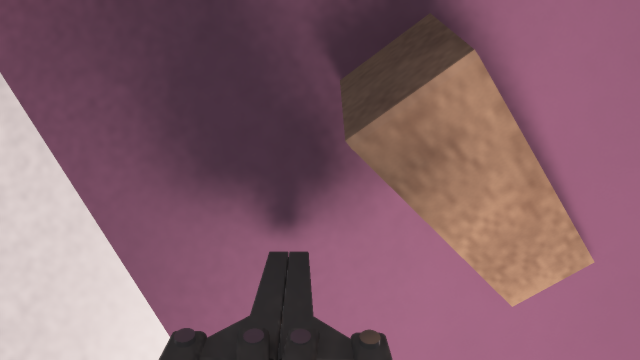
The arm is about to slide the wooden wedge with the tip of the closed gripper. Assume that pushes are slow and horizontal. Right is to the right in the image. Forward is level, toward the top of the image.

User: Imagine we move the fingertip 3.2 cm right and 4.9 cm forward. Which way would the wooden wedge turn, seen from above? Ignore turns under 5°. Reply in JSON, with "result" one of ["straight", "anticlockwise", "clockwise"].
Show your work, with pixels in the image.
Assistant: The push goes from (289, 277) to (411, 118).
In the image, it goes mostly up.
The center of mass is at (462, 162). Projected to the push's height, it's at (470, 176).
The push's line passes left of the center of mass.
Pushing up, left of the center of mass, turns it clockwise.
Answer: {"result": "clockwise"}
